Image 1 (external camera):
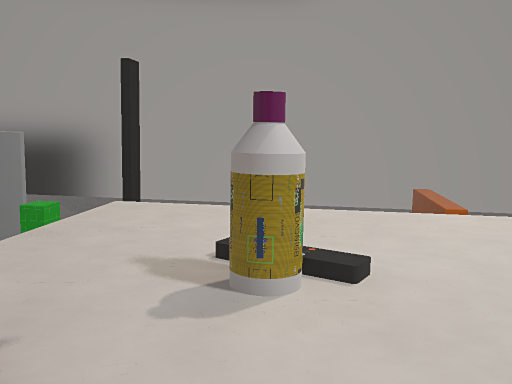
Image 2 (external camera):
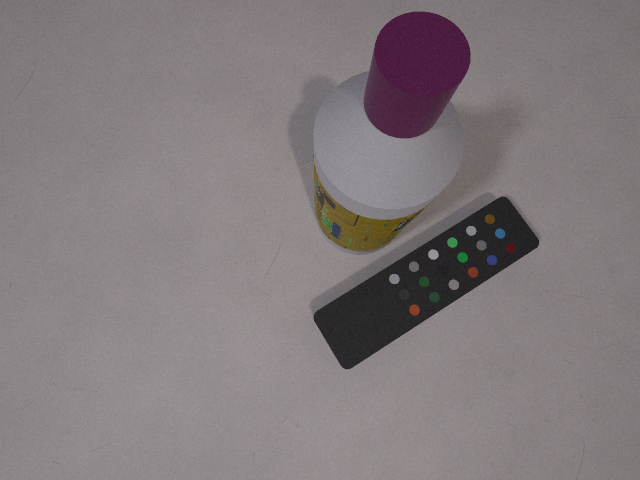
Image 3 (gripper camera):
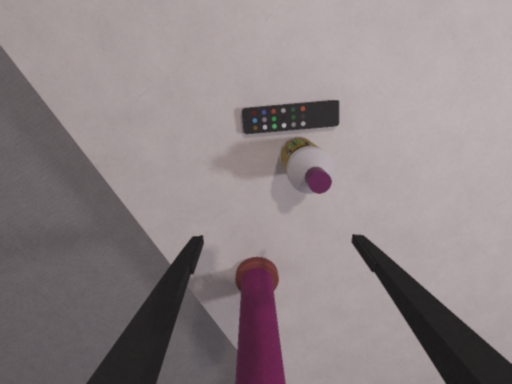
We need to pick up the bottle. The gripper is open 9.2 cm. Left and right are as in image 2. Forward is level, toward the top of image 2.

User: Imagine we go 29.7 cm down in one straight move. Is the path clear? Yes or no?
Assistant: No
